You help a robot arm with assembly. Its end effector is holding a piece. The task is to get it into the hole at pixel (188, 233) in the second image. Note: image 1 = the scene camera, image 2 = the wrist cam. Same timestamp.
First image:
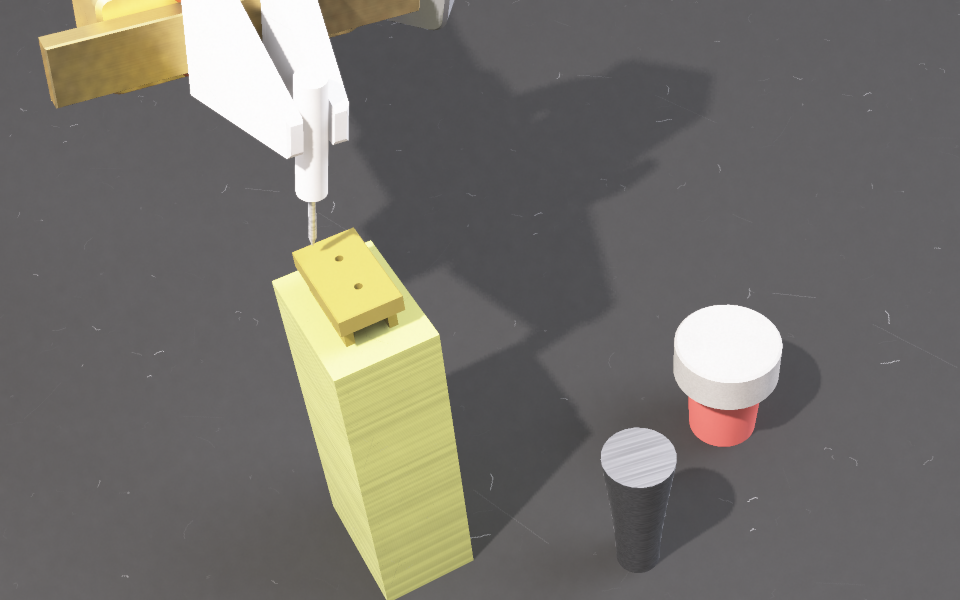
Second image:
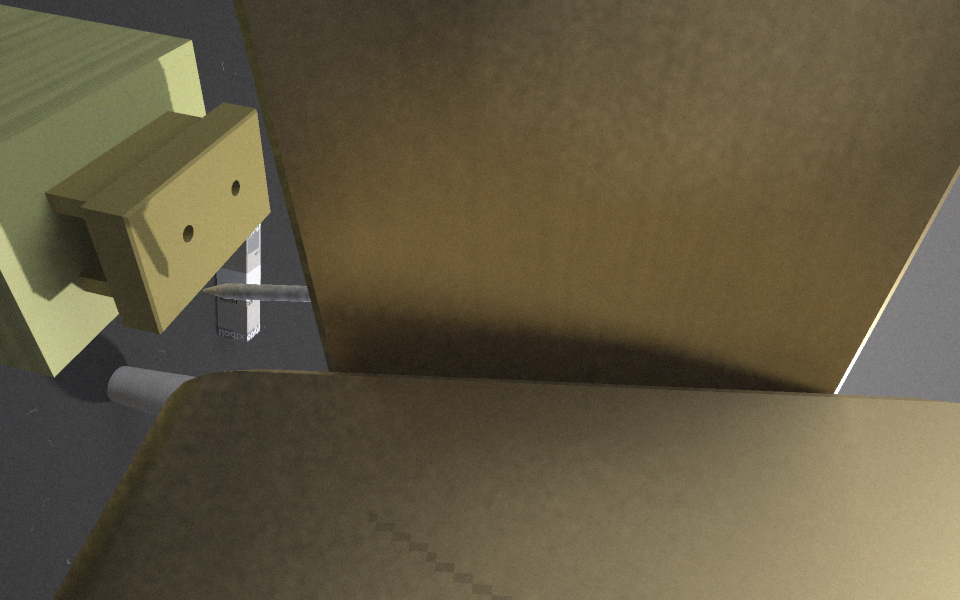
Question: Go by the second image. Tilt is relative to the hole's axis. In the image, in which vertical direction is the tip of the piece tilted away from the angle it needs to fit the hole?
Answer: Down
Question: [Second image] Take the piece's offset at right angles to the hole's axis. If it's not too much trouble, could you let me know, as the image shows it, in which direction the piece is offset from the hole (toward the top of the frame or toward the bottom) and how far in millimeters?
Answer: Toward the bottom of the frame, 8 mm
